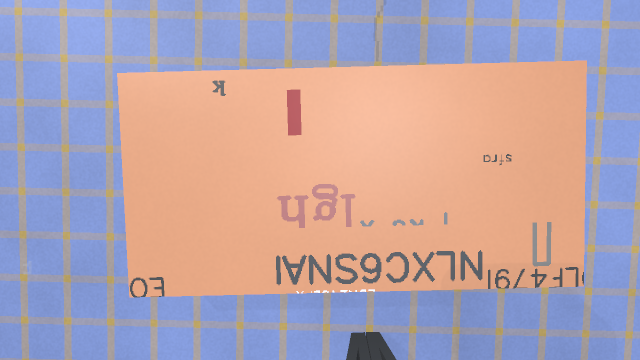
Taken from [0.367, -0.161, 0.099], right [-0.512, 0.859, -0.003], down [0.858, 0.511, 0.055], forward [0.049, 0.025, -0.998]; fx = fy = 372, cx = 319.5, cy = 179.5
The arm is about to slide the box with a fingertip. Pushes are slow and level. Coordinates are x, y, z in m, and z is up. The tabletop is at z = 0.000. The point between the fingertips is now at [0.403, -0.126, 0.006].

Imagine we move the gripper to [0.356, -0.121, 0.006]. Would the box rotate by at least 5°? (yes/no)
yes

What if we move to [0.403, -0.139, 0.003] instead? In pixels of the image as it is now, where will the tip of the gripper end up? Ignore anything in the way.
[323, 318]
